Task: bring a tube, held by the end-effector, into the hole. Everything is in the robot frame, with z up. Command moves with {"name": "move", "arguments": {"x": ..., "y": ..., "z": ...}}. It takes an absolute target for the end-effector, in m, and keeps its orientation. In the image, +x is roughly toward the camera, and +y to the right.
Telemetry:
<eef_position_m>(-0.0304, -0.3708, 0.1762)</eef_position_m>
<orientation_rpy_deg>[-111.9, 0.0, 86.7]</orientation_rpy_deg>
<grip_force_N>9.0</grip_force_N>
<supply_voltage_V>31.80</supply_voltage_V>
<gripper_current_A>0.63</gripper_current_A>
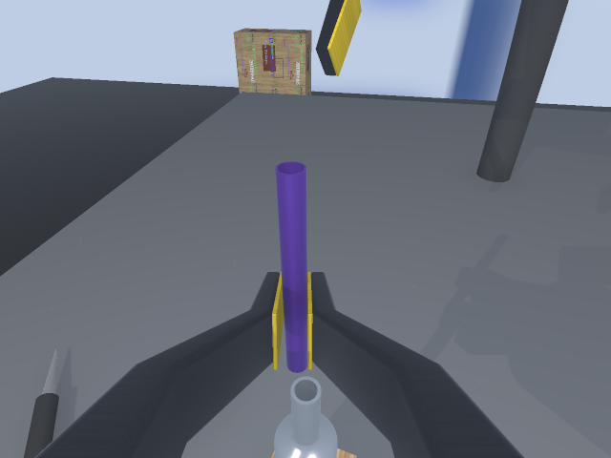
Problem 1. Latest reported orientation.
[-111.9, 0.0, 86.7]
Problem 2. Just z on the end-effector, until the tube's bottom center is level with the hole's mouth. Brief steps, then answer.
Now at (-0.0304, -0.3708, 0.1762)
Move by (0.0000, 0.0000, -0.0072)
x: -0.0304 + 0.0000 = -0.0304
y: -0.3708 + 0.0000 = -0.3708
z: 0.1762 - 0.0072 = 0.1690
=> {"name": "move", "arguments": {"x": -0.0304, "y": -0.3708, "z": 0.1690}}
